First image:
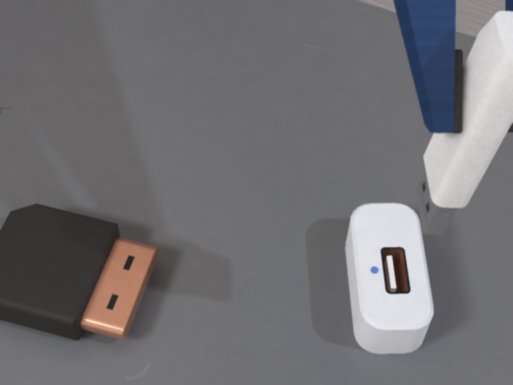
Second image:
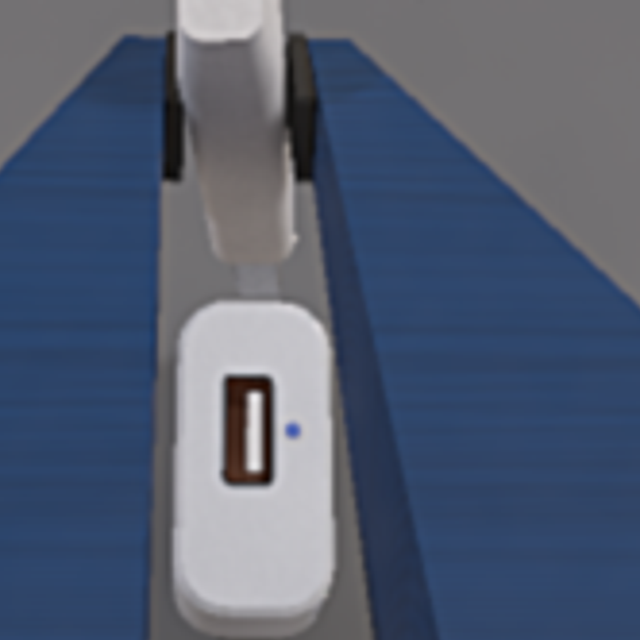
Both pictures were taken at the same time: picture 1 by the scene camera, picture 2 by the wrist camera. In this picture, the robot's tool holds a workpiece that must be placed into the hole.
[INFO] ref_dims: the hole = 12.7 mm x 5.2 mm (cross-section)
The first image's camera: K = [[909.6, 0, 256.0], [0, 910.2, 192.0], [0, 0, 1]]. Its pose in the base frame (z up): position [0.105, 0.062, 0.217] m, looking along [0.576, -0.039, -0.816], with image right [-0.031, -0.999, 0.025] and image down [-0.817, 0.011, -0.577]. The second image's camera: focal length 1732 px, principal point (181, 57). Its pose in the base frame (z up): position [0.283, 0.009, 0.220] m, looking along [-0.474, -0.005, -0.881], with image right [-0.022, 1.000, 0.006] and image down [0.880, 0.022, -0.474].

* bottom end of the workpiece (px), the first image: (428, 212)
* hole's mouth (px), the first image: (395, 270)
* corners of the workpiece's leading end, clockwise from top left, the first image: (414, 189), (434, 190), (443, 236), (422, 235)
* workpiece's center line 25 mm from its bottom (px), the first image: (464, 141)
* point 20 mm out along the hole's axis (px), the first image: (407, 227)
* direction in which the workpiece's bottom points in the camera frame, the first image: [-0.12, 0.58, 0.81]
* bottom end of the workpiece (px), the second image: (259, 242)
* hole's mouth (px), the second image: (248, 429)
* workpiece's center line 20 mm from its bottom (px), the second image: (248, 161)
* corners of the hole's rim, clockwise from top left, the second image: (226, 378), (269, 379), (269, 482), (225, 481)
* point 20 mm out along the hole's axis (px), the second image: (255, 378)
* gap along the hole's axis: 39.0 mm
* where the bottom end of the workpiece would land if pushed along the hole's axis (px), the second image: (244, 362)
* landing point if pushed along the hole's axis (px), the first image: (400, 298)

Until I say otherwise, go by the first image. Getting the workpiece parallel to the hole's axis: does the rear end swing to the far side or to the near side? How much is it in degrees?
2° to the near side

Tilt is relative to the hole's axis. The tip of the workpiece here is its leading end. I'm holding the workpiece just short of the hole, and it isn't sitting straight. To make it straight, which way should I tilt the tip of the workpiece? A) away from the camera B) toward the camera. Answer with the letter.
A

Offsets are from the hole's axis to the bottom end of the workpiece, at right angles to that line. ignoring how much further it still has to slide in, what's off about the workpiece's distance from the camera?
it's too close

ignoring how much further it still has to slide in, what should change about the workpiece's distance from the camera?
make it farther

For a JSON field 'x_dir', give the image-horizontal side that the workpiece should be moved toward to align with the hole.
left

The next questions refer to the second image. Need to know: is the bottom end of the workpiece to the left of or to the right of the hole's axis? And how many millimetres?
1.4 mm left
